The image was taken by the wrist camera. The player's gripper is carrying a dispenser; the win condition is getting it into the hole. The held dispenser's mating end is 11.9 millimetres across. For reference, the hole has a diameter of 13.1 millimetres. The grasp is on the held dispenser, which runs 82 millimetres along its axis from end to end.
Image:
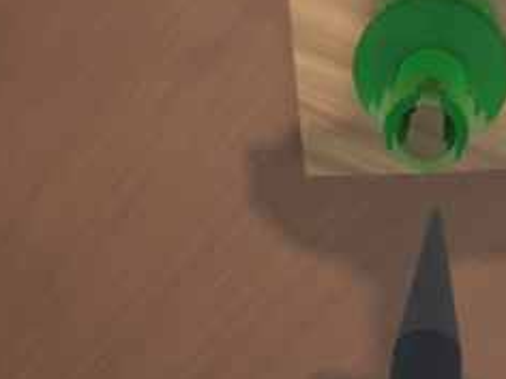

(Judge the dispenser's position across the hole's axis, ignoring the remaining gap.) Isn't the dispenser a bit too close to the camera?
No
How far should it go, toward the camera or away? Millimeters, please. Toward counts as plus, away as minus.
+18.3 mm
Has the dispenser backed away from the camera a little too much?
Yes
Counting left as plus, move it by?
3.6 mm
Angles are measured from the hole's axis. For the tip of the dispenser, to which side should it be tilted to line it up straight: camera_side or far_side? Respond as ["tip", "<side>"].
["tip", "far_side"]
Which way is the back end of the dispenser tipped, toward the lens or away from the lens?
Away from the lens
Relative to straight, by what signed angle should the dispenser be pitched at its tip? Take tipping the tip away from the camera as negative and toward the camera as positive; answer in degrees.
-12°
